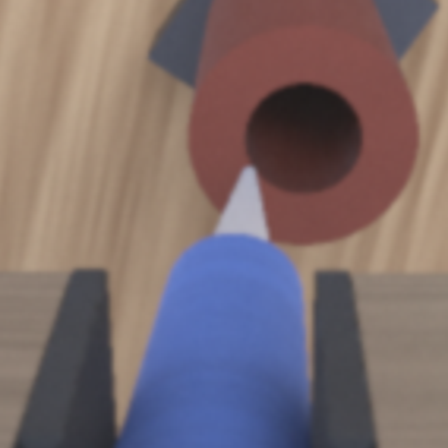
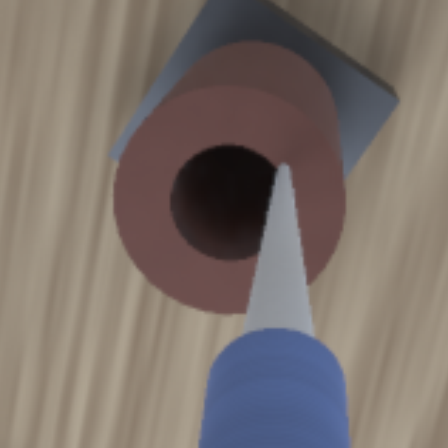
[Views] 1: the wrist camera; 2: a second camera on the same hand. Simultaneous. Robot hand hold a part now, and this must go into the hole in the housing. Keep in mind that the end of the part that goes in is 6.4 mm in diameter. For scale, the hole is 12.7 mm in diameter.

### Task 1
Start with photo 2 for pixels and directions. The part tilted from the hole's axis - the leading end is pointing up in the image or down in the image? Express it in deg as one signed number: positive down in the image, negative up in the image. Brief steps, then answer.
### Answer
Leading end at x=283, y=169
30 mm back along its center line: x=279, y=296
If it were straight, that would be at x=273, y=244
The difference has a component of 53.8 px down in the image
At about 11.78 px/mm, that's 53.8 / 11.78 = 4.6 mm
Its back end leans asin(4.6 / 30) = 9° that way, so its leading end points up in the image
So: -9
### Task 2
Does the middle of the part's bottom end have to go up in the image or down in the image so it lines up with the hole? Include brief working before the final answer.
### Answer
Leading end at x=283, y=169, hole at x=229, y=203
Gap along the axis ≈ 0.2 mm
Pushed straight in, it lands at x=283, y=169
Its miss has a component of 34.3 px up in the image
Scale that way ≈ 9.28 px/mm
Offset = 34.3 / 9.28 = 3.7 mm
So: down
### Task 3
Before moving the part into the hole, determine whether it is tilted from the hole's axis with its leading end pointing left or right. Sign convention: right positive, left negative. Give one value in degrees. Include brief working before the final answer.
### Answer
Leading end at x=283, y=169
30 mm back along its center line: x=279, y=296
If it were straight, that would be at x=273, y=244
The difference has a component of 5.1 px right
At about 12.2 px/mm, that's 5.1 / 12.2 = 0.4 mm
Its back end leans asin(0.4 / 30) = 1° that way, so its leading end points left
So: -1
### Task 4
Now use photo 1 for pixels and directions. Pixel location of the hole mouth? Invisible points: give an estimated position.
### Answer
x=303, y=139
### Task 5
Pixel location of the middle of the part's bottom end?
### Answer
x=249, y=172
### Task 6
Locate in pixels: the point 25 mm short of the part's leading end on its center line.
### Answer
x=242, y=230
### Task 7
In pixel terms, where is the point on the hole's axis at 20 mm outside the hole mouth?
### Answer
x=311, y=210
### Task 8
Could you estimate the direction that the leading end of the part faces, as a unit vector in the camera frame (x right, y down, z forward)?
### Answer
[0.01, -0.14, 0.99]
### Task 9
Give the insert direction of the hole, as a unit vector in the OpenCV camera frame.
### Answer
[0.00, -0.29, 0.96]
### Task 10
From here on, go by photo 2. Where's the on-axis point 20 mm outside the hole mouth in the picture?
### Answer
x=213, y=254
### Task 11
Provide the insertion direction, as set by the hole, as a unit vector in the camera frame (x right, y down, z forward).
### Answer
[0.00, -0.29, 0.96]
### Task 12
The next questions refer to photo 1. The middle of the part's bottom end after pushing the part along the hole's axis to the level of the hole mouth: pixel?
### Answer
x=249, y=171
